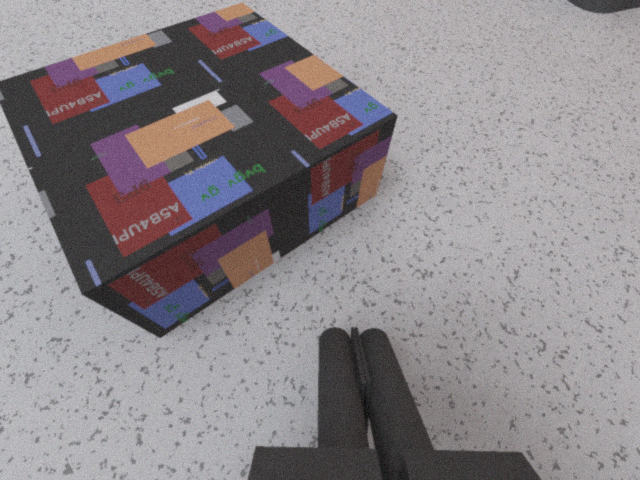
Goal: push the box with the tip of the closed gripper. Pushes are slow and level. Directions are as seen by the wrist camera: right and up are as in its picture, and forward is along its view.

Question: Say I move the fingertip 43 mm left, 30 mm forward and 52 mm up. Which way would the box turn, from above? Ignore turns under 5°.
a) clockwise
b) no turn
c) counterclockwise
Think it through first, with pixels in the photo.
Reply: The push goes from (353, 347) to (250, 209).
In the photo, it goes mostly up.
The center of mass is at (207, 146). Projected to the push's height, it's at (216, 170).
The push's line passes through the center of mass.
Pushing up, through the center of mass, slides it with almost no turn.
Answer: b
